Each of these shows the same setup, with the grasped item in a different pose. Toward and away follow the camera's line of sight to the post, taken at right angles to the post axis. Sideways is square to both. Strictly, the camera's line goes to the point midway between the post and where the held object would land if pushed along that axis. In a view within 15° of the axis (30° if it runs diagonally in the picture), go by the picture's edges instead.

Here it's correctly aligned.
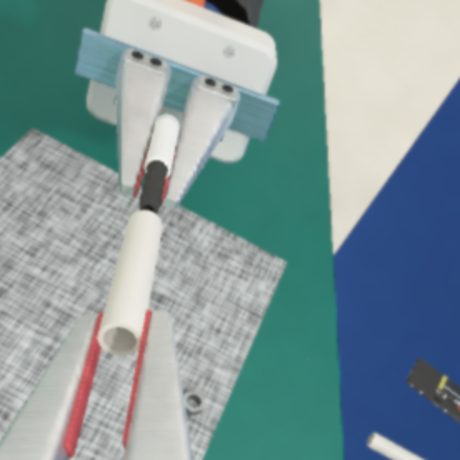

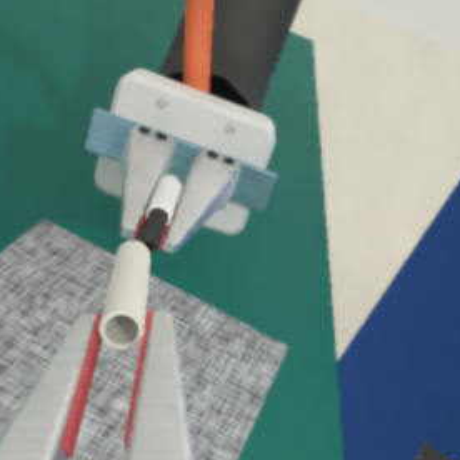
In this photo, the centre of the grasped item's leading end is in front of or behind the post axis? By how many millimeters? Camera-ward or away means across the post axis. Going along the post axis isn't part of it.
Behind, 1.6 mm

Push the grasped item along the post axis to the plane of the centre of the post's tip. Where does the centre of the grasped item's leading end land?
(136, 248)

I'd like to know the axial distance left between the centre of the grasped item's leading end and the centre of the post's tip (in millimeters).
6.3 mm

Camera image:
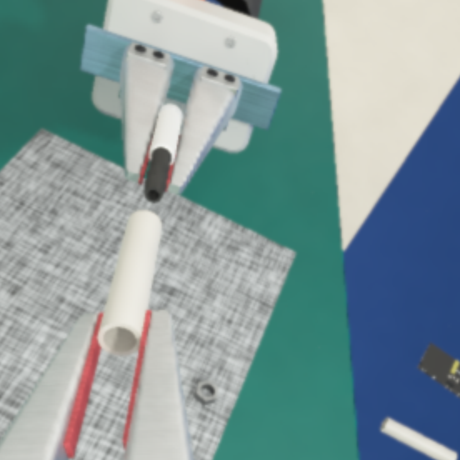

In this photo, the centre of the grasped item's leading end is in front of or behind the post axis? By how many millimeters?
Behind, 1.4 mm

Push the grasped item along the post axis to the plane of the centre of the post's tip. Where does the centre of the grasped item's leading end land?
(150, 198)

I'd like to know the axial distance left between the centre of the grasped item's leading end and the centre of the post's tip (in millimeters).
16.3 mm

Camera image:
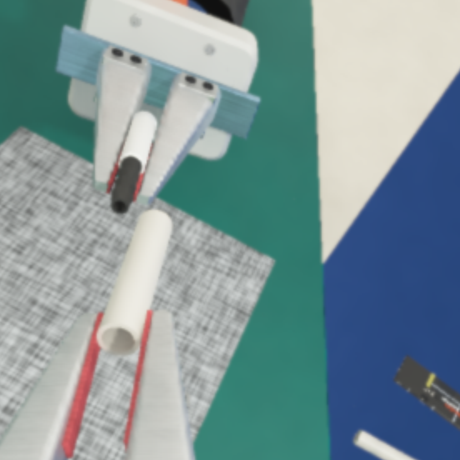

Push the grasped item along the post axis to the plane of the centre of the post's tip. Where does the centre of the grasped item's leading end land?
(159, 206)

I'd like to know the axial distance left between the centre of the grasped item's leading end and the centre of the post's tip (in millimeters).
10.7 mm

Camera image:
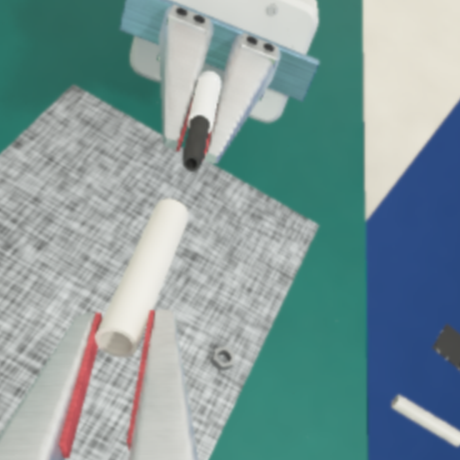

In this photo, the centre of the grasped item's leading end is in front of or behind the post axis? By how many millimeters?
Behind, 3.1 mm

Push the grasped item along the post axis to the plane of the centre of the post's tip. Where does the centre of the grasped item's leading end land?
(182, 170)

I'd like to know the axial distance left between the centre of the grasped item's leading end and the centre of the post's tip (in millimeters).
25.5 mm

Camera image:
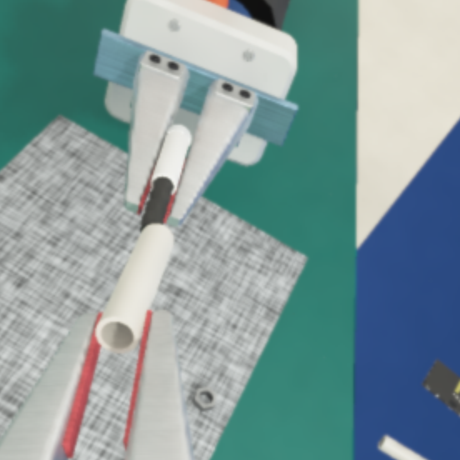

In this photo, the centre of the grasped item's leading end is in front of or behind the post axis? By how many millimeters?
In front, 2.0 mm

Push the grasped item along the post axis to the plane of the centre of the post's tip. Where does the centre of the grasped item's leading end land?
(160, 229)

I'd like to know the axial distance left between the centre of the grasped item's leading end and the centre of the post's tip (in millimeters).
5.1 mm

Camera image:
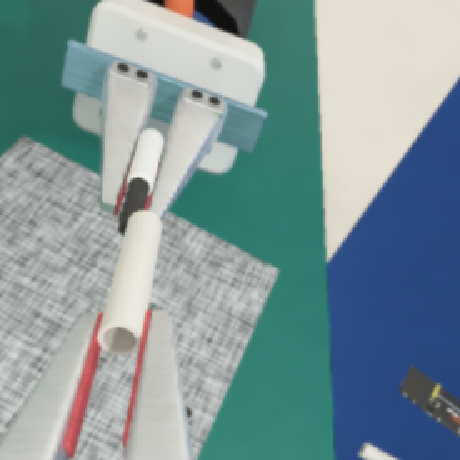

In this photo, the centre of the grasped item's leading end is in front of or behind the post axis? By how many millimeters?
In front, 5.1 mm

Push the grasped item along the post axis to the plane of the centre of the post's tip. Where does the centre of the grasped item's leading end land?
(146, 219)

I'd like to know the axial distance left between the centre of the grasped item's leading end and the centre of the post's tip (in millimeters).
3.1 mm

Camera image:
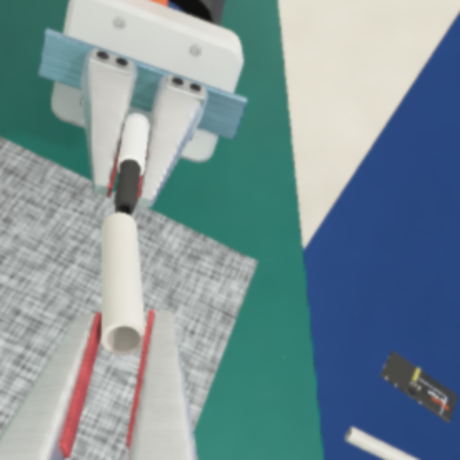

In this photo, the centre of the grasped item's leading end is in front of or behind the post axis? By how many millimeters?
Behind, 1.9 mm

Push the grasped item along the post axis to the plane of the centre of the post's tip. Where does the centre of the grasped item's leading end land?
(121, 214)

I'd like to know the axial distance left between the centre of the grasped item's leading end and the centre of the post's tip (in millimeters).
7.7 mm
